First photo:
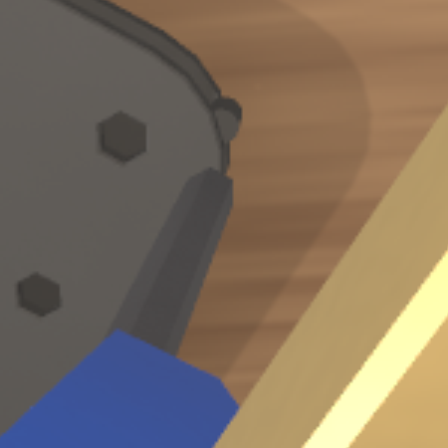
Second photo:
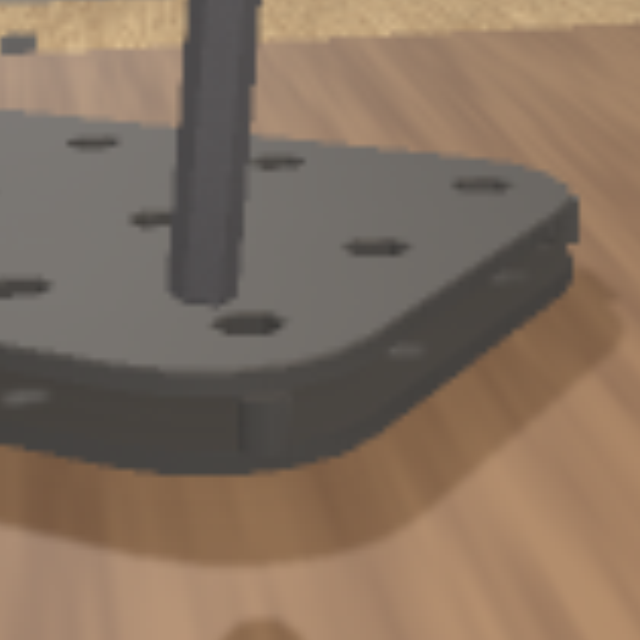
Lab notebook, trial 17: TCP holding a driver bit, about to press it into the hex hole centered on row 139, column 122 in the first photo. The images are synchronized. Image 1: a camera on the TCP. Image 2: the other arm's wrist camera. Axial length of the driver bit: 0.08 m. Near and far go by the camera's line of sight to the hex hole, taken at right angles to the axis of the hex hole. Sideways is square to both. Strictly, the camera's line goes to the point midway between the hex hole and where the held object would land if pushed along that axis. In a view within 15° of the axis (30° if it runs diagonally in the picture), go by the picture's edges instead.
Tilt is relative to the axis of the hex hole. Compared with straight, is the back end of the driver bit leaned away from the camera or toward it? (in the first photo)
Toward the camera
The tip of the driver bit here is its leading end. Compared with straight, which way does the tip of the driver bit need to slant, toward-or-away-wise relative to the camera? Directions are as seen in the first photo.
Toward the camera
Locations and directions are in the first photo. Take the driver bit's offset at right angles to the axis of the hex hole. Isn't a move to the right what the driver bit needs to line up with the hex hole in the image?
No
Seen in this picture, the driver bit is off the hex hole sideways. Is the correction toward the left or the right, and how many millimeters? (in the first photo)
Toward the left, 13.6 mm
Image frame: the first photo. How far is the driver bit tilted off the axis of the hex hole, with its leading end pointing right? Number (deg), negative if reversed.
+3
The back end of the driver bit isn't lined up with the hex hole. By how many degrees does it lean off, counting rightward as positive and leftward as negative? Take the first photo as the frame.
-3°
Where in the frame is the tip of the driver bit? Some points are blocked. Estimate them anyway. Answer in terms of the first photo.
[211, 190]
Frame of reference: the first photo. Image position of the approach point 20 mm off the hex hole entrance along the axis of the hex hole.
[91, 197]
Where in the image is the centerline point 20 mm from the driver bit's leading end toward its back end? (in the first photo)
[187, 242]
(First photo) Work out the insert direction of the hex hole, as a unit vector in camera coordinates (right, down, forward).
[0.02, -0.50, 0.86]
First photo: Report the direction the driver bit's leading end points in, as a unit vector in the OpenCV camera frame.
[0.04, -0.41, 0.91]
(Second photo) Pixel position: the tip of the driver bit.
[201, 297]
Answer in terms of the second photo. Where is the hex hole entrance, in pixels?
[248, 323]
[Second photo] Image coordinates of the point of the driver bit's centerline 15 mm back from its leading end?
[213, 144]
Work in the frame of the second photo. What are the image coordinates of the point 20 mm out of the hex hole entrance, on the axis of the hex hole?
[243, 132]
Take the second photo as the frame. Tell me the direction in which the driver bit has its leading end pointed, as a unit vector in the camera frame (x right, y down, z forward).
[-0.06, 0.98, 0.21]
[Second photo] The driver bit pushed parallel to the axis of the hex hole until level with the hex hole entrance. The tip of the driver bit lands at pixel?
[204, 367]
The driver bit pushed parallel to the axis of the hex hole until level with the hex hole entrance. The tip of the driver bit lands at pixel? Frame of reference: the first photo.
[217, 170]
